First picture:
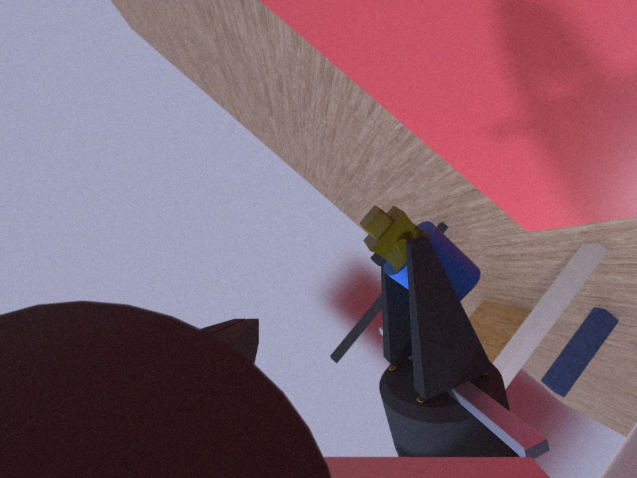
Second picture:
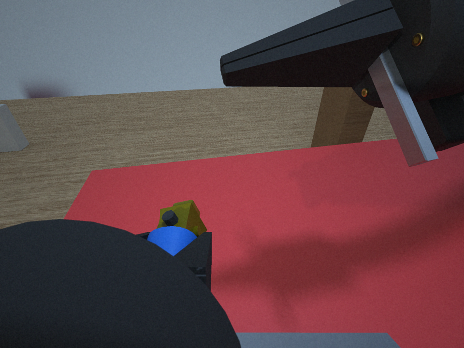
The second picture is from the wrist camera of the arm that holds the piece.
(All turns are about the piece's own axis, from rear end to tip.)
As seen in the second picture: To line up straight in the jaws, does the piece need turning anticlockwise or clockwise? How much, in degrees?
16.0 degrees clockwise
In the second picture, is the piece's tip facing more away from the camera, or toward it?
Away
